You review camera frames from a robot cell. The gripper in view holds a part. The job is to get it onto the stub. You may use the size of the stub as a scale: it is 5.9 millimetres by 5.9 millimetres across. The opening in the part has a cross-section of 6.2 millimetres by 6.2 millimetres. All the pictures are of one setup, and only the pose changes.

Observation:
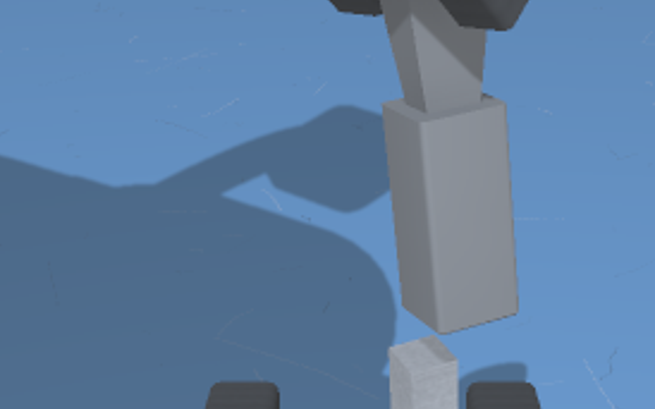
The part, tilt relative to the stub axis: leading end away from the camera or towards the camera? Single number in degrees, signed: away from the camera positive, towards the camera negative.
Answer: -10
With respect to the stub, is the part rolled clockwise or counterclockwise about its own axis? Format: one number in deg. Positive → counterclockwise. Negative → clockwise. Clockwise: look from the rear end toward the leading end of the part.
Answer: 0
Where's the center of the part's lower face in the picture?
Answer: (460, 311)

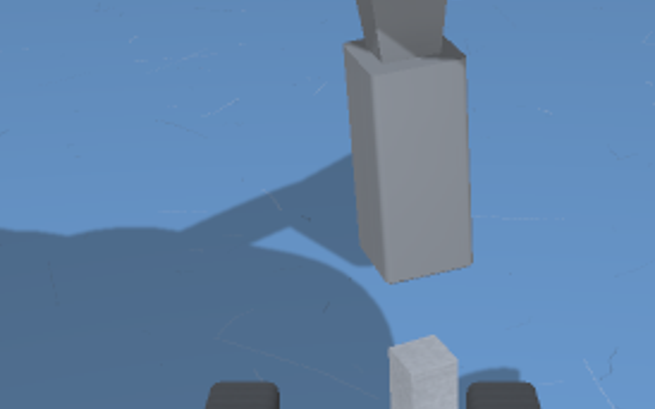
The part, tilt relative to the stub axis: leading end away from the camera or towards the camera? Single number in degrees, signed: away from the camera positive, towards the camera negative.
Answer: -2
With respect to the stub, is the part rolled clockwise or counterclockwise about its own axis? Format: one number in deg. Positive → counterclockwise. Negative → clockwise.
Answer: -7
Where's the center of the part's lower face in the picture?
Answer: (415, 256)

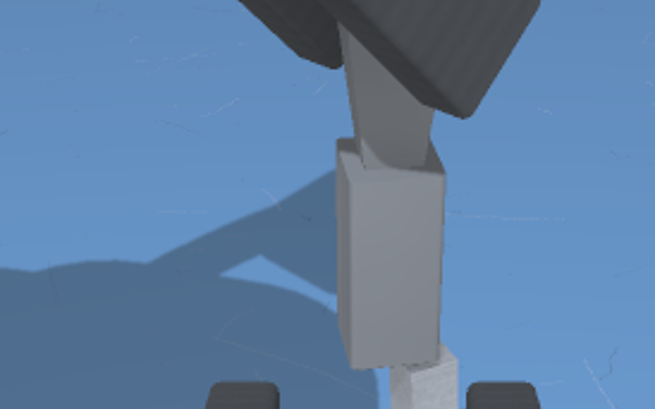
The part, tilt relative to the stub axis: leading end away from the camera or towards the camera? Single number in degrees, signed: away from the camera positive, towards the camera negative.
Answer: 1
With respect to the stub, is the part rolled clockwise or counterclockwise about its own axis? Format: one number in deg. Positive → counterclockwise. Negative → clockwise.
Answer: -15
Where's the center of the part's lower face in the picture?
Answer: (387, 342)
